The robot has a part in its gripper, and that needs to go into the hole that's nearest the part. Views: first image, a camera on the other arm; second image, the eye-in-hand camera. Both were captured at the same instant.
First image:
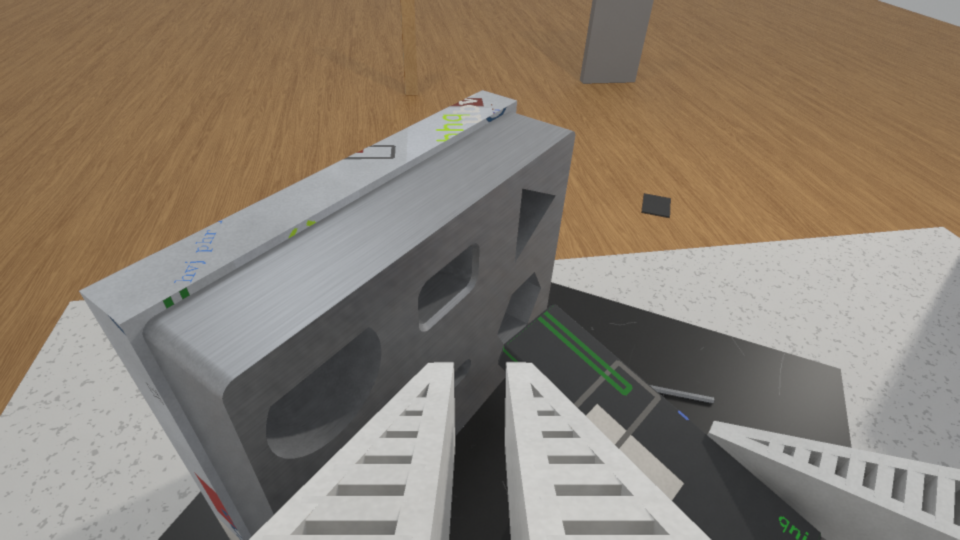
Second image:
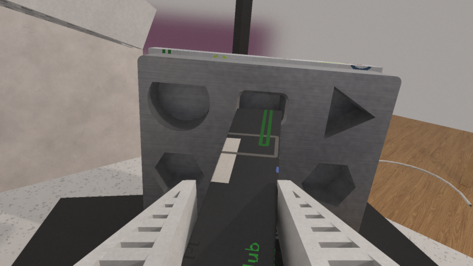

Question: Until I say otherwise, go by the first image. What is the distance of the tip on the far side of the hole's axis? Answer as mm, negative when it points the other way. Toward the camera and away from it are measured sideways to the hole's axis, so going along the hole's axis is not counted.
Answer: -4.9
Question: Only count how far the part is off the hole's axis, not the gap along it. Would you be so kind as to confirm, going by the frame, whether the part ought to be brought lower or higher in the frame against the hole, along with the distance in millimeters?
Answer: Higher, 2.1 mm
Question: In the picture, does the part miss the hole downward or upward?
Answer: It misses downward in the picture.
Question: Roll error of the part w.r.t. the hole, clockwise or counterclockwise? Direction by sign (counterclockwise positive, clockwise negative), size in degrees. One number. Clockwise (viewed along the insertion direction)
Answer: 5
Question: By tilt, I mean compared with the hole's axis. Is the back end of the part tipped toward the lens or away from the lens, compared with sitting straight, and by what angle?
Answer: Away from the lens, 4°
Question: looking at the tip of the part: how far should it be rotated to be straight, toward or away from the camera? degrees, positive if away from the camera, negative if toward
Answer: +4°
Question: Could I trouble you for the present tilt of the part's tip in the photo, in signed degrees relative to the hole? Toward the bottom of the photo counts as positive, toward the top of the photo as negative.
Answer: -15°
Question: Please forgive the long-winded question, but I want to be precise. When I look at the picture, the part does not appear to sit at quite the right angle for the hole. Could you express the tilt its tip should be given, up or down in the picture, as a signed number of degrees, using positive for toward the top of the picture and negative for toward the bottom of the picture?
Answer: -15°
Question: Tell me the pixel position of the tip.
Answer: (525,332)
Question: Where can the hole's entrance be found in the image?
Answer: (450,286)
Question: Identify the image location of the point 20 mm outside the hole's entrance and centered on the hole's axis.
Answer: (500,311)
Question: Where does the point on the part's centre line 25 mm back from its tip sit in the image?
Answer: (589,390)
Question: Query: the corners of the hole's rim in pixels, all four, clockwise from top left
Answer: (421,289), (477,243), (475,283), (422,331)
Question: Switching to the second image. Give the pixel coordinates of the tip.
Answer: (258,118)
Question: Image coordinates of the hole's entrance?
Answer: (262,108)
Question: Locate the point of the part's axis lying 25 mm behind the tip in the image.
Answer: (253,145)
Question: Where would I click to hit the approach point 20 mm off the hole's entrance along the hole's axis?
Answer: (265,117)
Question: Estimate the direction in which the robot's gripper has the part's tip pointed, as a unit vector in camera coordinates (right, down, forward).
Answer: [0.16, -0.52, 0.84]
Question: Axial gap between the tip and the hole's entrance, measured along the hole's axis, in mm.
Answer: 31.9 mm
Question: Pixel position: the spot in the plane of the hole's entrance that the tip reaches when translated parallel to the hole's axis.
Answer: (255,104)
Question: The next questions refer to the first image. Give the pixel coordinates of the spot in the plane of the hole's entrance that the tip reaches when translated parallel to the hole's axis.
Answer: (441,289)
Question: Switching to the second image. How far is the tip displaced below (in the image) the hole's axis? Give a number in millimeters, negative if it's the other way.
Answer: -2.7
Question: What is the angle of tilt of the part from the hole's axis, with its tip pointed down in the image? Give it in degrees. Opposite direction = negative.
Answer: -12
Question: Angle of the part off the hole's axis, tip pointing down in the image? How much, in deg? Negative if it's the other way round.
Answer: -12
